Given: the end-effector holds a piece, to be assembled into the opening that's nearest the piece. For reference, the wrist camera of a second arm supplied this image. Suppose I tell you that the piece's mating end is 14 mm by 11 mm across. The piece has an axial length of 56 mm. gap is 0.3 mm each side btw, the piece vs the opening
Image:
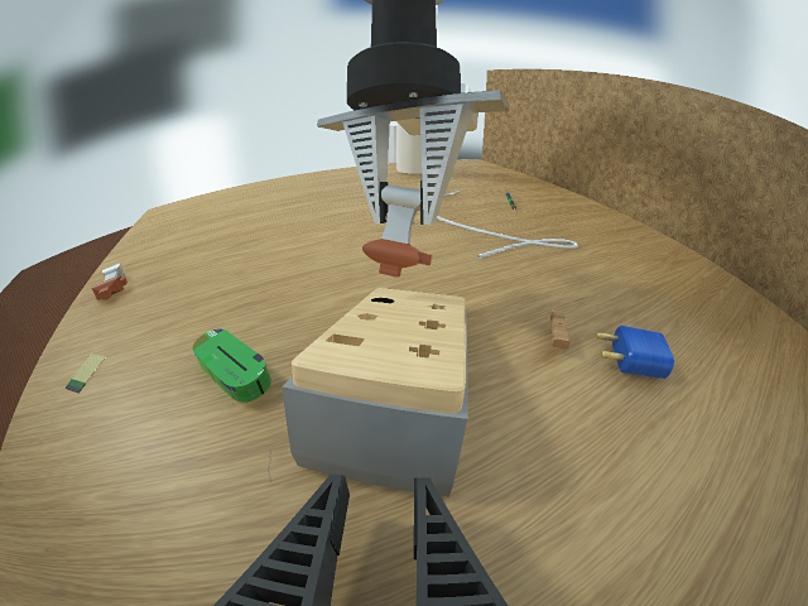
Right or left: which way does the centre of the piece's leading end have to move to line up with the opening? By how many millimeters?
Left, 3.3 mm

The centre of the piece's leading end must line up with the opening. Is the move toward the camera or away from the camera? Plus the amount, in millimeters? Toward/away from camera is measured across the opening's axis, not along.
Can't tell exactly from this view: probably between 13.0 mm toward and 0.0 mm. I'd look again from closer, or from another side.

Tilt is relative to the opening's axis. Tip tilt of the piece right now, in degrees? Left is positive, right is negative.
+7.6°

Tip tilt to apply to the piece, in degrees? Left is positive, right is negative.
-7.6°

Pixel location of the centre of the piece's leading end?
(389, 274)

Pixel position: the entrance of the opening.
(382, 300)

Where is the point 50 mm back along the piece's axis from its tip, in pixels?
(404, 197)

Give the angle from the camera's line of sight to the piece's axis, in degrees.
82.4 degrees

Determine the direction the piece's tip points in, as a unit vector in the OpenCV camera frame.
[-0.20, 0.96, 0.21]

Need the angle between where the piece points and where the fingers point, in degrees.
12.4 degrees

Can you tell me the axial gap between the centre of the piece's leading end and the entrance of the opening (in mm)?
14.6 mm

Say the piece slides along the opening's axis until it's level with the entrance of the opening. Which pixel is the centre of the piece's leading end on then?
(388, 296)
